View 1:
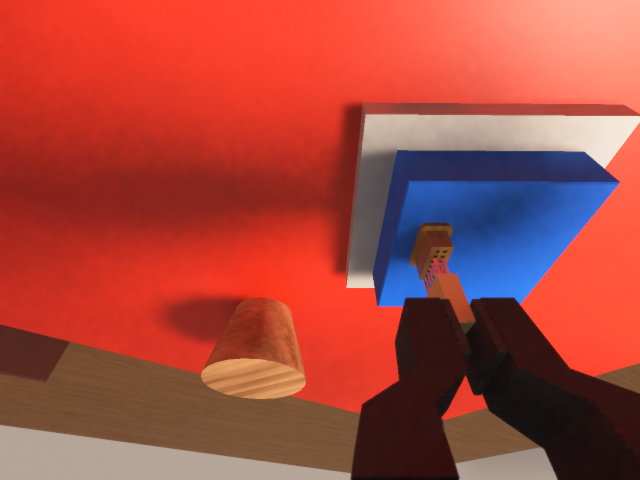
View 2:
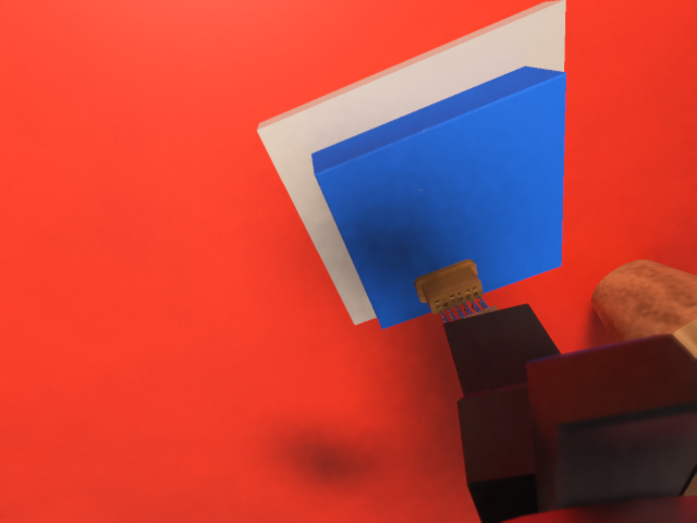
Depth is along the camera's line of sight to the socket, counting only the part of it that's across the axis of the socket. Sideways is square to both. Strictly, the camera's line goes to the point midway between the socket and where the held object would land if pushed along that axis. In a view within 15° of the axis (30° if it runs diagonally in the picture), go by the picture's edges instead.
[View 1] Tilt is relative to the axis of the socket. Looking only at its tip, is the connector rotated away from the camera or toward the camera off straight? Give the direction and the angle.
Toward the camera, 3°
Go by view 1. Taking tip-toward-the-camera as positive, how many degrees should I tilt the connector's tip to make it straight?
-3 degrees
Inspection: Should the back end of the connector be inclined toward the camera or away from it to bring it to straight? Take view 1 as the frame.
The back end should be inclined 3° toward the camera.
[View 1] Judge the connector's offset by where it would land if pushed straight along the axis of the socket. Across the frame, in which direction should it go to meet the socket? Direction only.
right
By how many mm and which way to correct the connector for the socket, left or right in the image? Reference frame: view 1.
1.5 mm right
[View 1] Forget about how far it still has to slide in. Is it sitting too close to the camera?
Yes
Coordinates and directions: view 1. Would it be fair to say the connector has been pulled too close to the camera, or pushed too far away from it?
pulled
